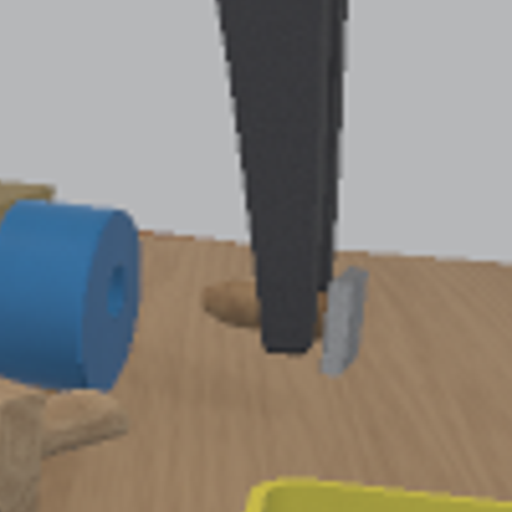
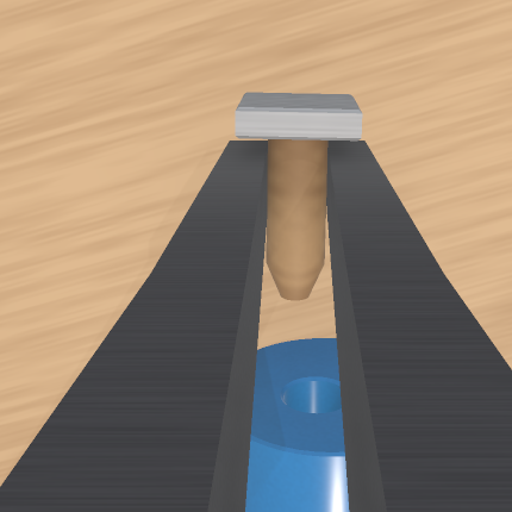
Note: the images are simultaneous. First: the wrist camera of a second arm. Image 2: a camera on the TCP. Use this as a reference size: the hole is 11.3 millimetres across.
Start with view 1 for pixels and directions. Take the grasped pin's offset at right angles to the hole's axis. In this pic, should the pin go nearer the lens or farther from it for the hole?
Nearer
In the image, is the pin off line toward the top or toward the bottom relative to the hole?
Toward the top
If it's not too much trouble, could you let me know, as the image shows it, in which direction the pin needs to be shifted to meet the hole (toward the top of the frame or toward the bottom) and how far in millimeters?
Toward the bottom of the frame, 0.9 mm
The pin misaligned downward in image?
No
